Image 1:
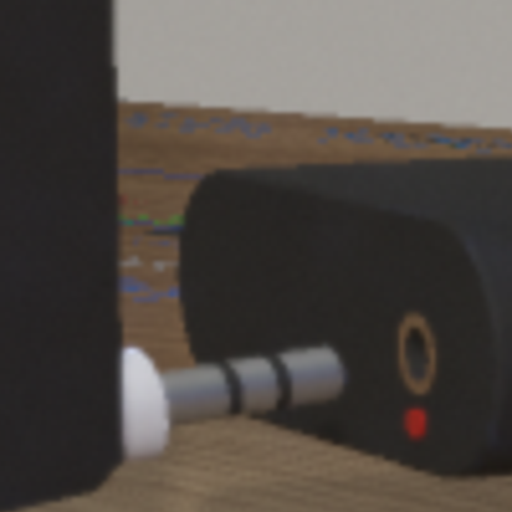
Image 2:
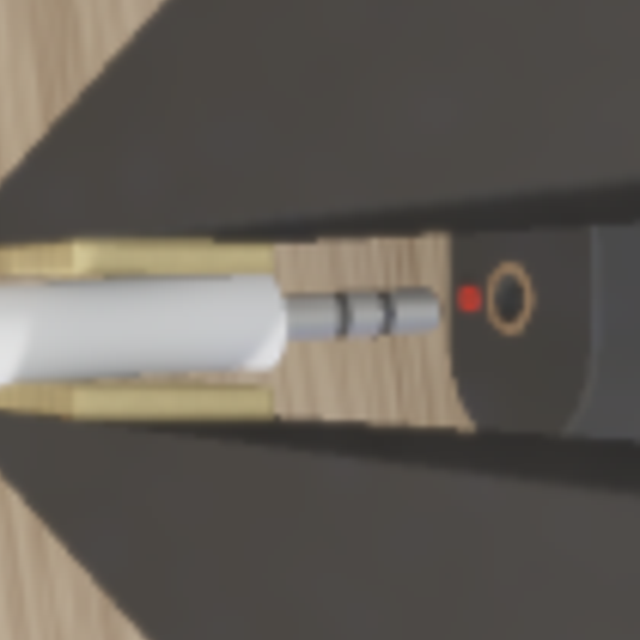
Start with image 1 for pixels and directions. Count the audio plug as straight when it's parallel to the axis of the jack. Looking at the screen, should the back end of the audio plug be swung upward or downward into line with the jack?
upward

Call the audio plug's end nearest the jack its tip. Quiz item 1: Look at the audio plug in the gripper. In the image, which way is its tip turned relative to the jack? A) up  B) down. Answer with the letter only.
A

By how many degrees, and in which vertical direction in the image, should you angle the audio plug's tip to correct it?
5° down

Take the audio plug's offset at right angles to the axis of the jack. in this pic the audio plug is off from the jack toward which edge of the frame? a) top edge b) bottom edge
b

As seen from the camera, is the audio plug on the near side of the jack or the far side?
near
